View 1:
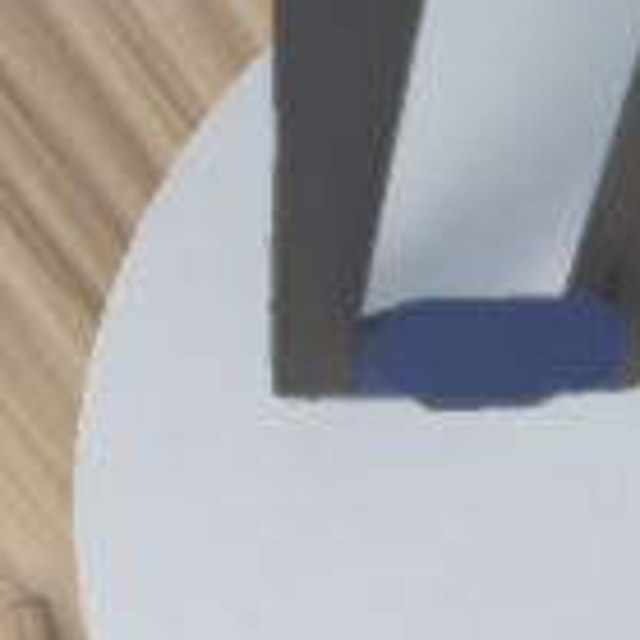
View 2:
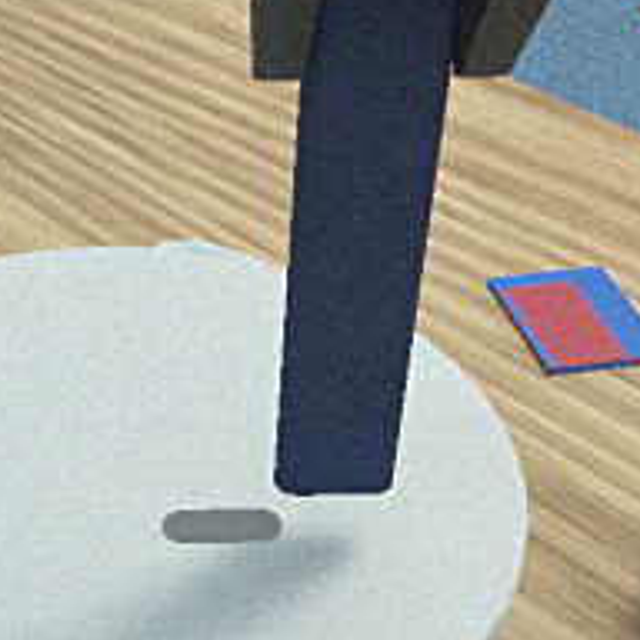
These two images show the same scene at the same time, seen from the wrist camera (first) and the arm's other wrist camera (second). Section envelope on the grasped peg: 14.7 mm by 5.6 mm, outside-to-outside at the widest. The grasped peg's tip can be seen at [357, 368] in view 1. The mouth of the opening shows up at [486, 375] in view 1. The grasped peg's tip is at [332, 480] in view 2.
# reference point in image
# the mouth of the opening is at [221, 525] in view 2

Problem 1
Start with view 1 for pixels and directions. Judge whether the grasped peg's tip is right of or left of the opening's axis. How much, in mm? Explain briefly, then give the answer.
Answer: Tip at [357, 368], opening at [486, 375]
Gap along the axis ≈ 7.7 mm
Pushed straight in, it lands at [347, 370]
Its miss has a component of 138.8 px left
Scale that way ≈ 10.24 px/mm
Offset = 138.8 / 10.24 = 13.6 mm
Answer: 13.6 mm left

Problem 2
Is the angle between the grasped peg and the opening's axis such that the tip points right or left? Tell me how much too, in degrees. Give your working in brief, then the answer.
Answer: Tip at [357, 368]
50 mm back along its center line: [441, 355]
If it were straight, that would be at [443, 350]
The difference has a component of 1.2 px left
At about 14.4 px/mm, that's 1.2 / 14.4 = 0.1 mm
Its tail end leans asin(0.1 / 50) = 0° that way
Answer: 0°

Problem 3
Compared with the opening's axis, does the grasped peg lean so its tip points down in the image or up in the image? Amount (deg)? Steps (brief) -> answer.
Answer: Tip at [357, 368]
50 mm back along its center line: [441, 355]
If it were straight, that would be at [443, 350]
The difference has a component of 4.9 px down in the image
At about 15.21 px/mm, that's 4.9 / 15.21 = 0.3 mm
Its tail end leans asin(0.3 / 50) = 0° that way
Answer: 0°
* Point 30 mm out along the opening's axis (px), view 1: [552, 367]
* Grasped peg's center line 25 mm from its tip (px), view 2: [351, 307]
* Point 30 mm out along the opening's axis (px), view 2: [227, 328]
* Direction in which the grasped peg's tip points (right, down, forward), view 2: [0.02, 0.74, 0.67]
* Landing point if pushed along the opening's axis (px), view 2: [328, 527]
